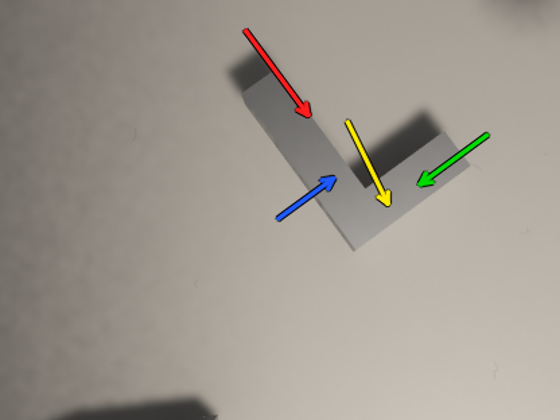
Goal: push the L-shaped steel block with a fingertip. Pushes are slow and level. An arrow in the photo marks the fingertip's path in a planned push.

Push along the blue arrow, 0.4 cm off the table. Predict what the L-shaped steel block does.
It slides along with almost no turn.
